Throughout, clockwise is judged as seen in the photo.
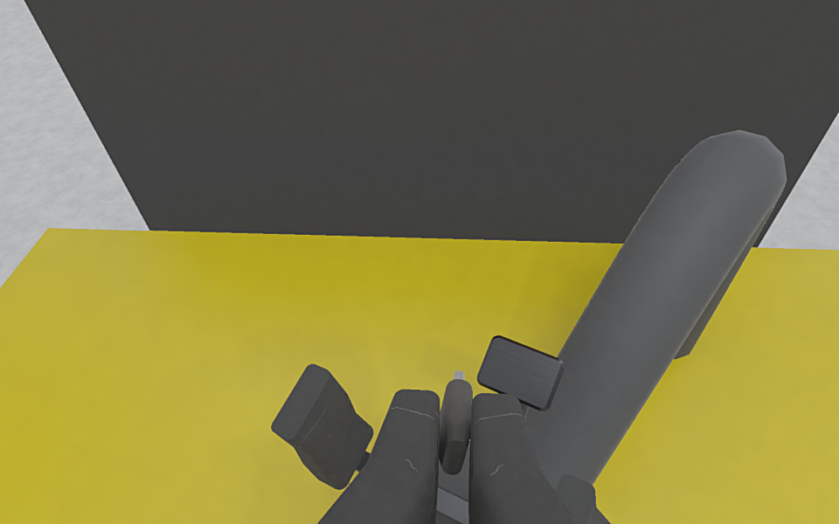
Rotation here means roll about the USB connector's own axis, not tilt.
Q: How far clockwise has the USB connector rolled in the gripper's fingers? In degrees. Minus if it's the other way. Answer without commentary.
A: 11
